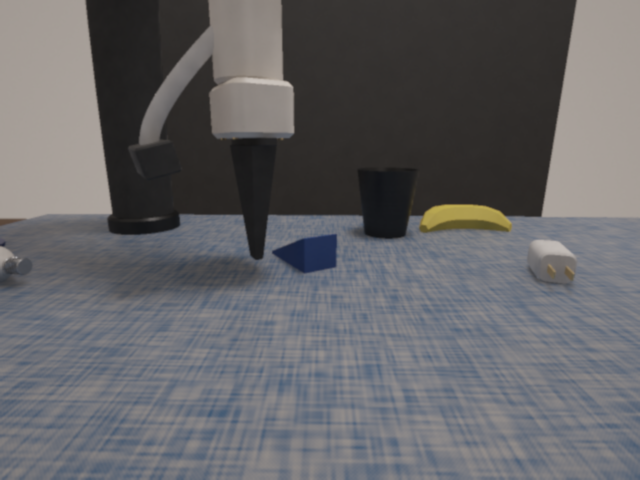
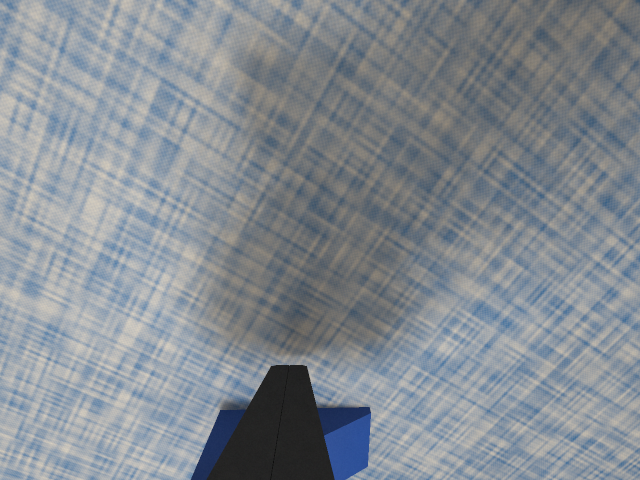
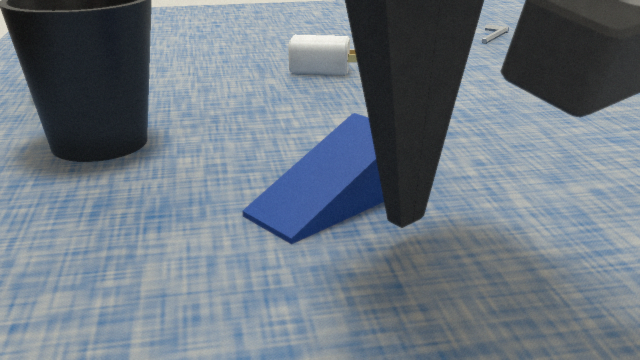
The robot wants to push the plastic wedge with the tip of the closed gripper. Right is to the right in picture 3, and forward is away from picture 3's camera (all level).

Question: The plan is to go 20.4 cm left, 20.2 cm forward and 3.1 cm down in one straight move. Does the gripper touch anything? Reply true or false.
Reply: true
